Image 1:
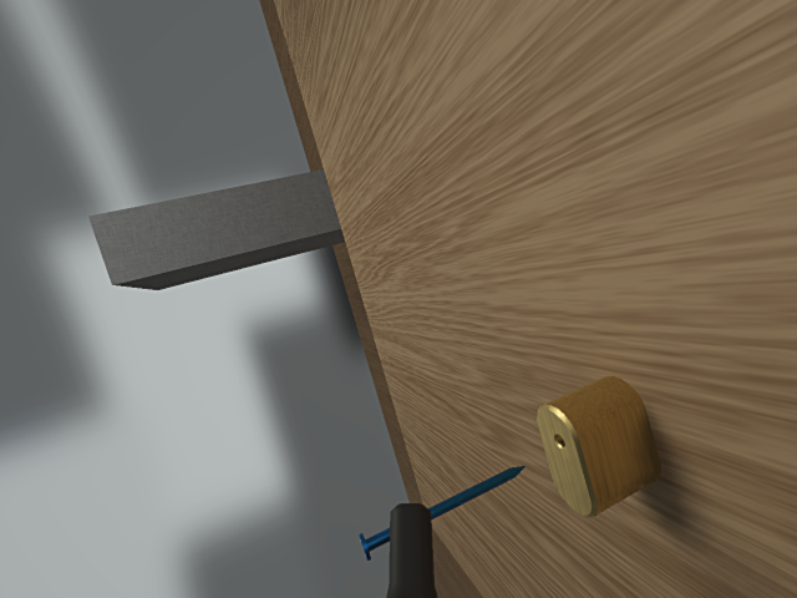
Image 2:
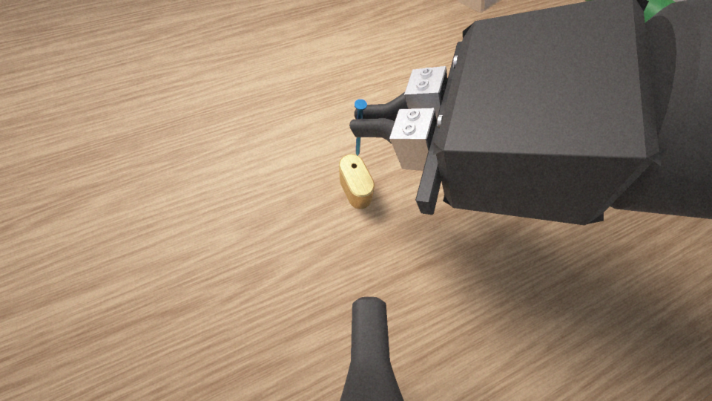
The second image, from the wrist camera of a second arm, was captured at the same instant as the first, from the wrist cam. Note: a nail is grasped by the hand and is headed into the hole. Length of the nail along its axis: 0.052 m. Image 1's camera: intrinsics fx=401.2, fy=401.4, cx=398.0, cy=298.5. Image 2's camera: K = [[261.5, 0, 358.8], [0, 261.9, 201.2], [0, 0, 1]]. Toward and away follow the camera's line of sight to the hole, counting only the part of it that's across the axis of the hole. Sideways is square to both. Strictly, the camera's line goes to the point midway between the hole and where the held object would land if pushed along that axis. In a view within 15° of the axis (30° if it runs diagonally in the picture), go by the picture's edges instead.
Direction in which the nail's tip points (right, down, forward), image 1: [0.91, -0.29, 0.29]
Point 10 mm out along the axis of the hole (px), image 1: (534, 454)
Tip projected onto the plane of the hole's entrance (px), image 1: (564, 446)
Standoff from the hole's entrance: 15.0 mm
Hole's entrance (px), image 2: (354, 165)
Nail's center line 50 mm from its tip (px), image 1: (369, 544)
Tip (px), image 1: (524, 466)
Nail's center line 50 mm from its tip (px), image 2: (360, 106)
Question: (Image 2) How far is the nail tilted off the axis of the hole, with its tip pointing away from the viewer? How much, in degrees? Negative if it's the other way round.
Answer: 0
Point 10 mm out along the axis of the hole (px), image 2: (354, 159)
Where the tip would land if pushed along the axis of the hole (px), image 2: (356, 166)
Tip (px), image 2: (357, 156)
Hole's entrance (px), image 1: (559, 441)
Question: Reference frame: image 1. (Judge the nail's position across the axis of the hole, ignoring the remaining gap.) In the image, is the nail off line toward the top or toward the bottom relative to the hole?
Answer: Toward the bottom
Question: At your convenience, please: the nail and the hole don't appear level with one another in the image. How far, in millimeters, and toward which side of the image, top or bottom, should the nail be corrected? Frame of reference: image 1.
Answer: Toward the top, 1.9 mm
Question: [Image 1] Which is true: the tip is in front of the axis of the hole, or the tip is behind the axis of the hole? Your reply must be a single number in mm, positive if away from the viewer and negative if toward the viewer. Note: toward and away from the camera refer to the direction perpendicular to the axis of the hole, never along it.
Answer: -0.6
